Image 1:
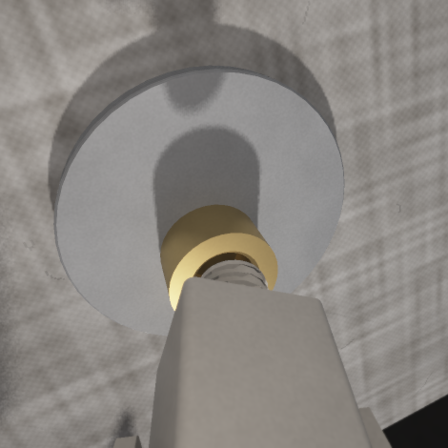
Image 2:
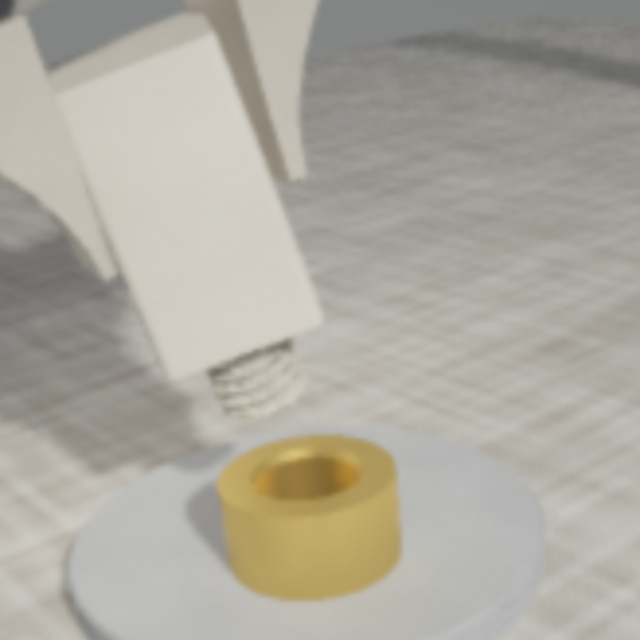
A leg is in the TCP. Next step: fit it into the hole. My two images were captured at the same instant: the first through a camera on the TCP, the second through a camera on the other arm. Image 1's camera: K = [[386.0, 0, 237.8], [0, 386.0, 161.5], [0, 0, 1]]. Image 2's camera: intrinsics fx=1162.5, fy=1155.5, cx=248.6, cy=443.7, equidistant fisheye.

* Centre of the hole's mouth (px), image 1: [225, 282]
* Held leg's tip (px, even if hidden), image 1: [232, 286]
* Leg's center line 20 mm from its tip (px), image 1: [239, 365]
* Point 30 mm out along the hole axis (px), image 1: [271, 380]
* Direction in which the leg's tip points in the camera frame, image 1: [-0.08, -0.40, 0.91]
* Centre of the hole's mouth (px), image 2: [306, 473]
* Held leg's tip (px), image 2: [265, 392]
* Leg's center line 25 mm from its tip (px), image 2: [213, 263]
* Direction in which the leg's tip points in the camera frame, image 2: [0.33, 0.79, 0.51]
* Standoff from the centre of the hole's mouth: 12.1 mm
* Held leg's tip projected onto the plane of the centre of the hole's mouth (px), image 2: [273, 457]
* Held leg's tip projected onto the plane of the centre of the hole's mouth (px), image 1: [217, 255]
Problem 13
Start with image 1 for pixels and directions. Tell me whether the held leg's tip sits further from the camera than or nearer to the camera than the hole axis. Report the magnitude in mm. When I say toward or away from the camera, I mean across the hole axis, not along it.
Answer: 9.1 mm nearer
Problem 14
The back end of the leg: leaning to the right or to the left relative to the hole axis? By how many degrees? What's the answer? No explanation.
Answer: 13.9° left
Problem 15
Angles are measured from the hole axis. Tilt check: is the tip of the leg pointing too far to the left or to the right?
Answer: right
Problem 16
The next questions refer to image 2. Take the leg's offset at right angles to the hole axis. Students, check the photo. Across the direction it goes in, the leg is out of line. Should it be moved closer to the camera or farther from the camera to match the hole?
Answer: Closer
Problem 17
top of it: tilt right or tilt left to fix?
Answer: right
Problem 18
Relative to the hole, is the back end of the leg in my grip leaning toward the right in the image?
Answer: No
